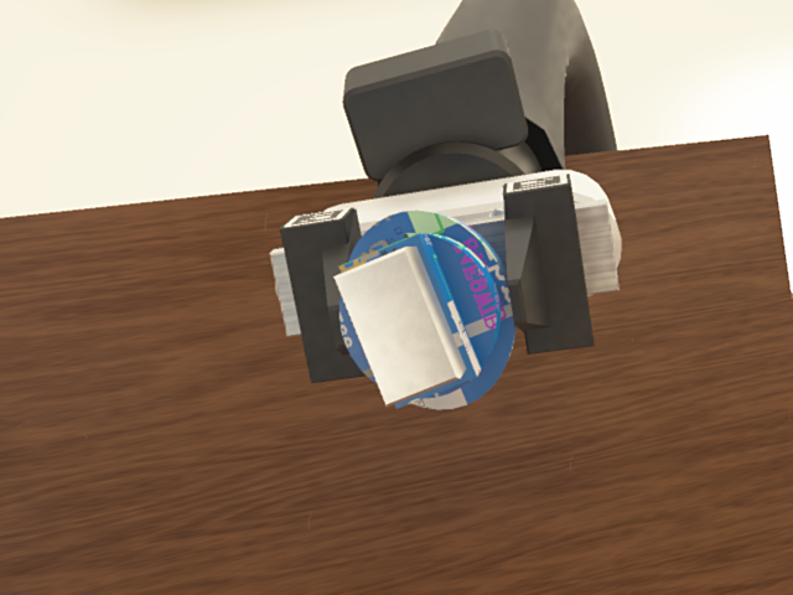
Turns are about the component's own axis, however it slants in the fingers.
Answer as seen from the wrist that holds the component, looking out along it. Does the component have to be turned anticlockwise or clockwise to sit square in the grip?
anticlockwise
